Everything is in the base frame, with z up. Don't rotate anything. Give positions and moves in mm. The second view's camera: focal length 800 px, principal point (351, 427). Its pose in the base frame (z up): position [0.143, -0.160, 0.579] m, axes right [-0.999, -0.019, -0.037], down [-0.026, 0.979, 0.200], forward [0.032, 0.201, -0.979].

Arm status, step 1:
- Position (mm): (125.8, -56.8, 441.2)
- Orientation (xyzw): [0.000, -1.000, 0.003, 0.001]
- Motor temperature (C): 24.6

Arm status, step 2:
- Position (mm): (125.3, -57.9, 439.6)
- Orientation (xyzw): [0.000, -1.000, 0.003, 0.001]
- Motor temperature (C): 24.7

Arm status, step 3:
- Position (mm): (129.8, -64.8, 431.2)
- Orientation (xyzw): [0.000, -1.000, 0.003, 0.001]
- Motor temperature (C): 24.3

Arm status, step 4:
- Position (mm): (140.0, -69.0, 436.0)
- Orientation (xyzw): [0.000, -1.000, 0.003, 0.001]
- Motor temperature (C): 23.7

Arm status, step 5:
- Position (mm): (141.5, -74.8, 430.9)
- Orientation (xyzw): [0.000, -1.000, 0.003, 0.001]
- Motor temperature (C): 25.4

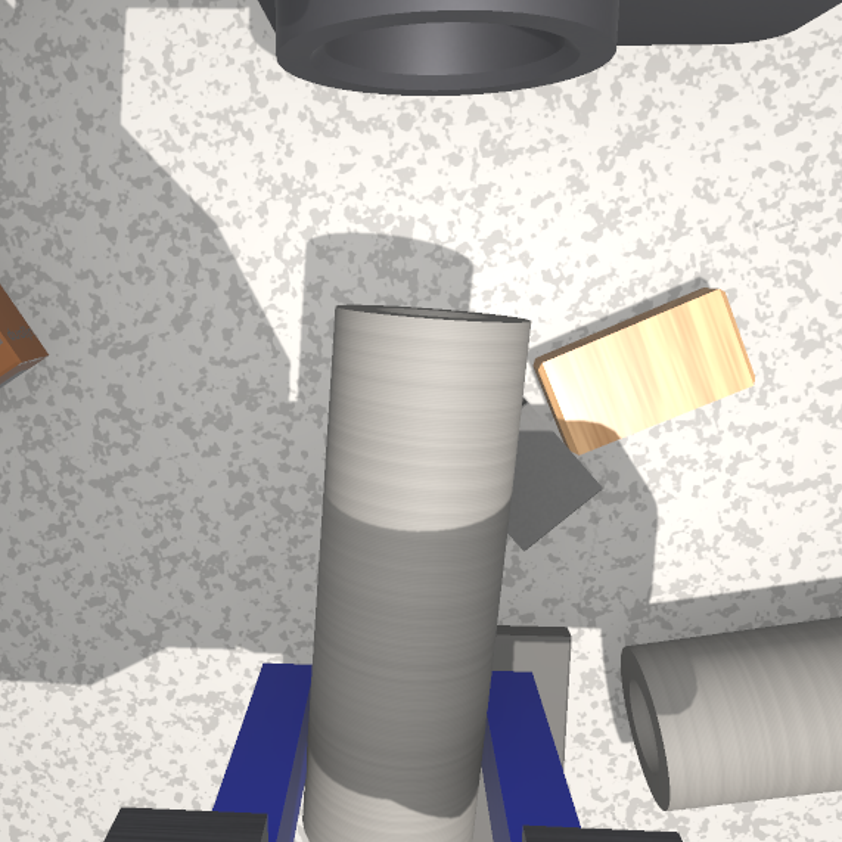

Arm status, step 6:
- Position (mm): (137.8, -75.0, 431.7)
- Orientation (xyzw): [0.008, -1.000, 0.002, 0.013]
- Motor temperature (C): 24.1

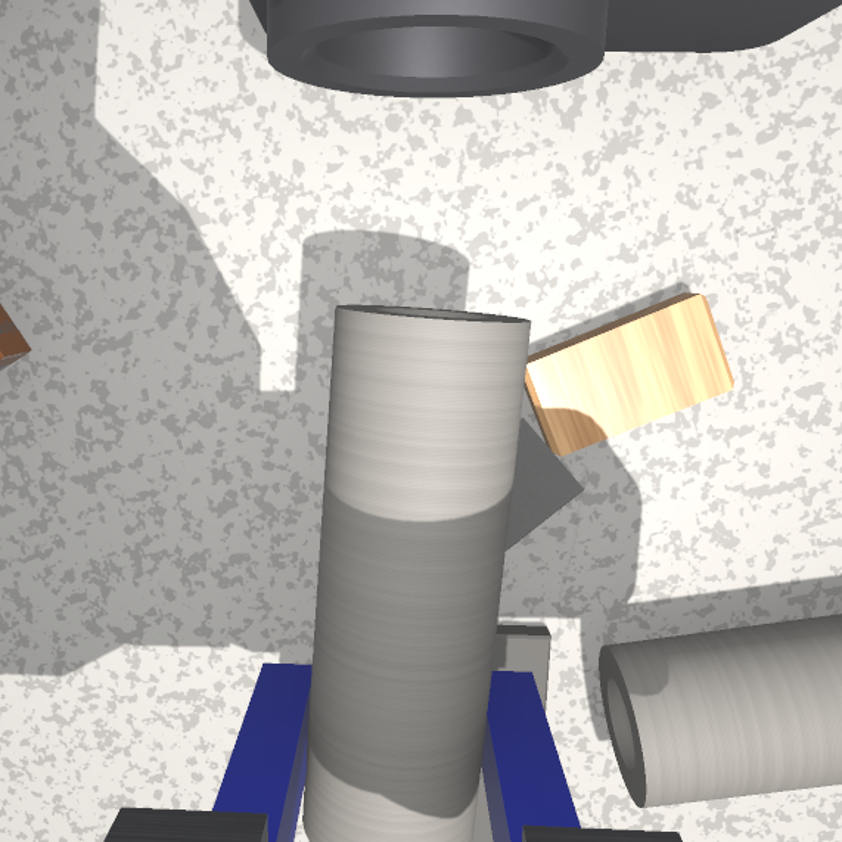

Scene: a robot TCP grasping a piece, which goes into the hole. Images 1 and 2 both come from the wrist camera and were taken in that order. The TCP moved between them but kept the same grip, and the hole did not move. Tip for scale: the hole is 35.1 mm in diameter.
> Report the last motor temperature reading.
24.1 C
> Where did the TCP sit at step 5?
(141.5, -74.8, 430.9)
